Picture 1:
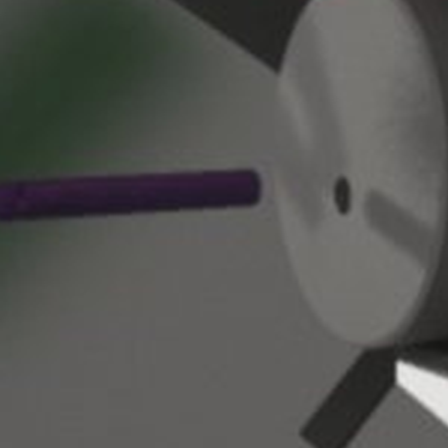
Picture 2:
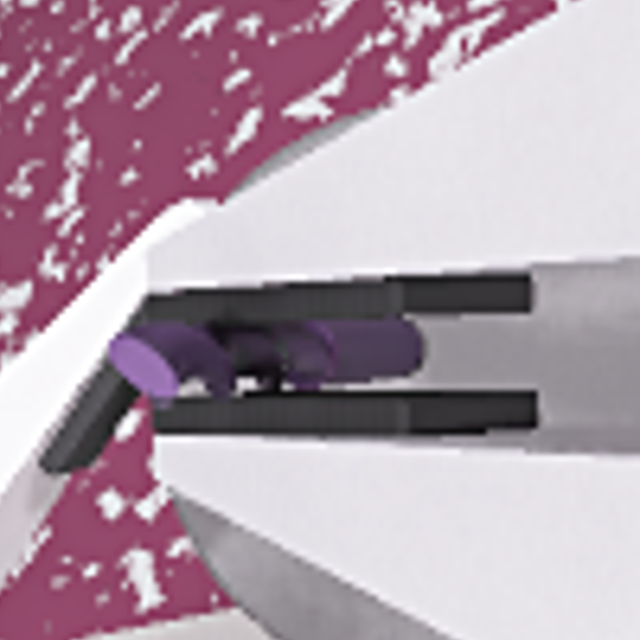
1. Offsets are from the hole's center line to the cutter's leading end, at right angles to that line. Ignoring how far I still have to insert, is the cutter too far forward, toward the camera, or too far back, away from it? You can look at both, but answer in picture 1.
It's too far back.
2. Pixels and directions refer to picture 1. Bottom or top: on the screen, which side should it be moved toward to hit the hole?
bottom
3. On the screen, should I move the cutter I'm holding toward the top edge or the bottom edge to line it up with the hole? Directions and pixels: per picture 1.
bottom
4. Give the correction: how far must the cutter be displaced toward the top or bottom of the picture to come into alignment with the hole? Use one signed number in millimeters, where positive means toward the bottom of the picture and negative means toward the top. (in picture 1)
+2 mm
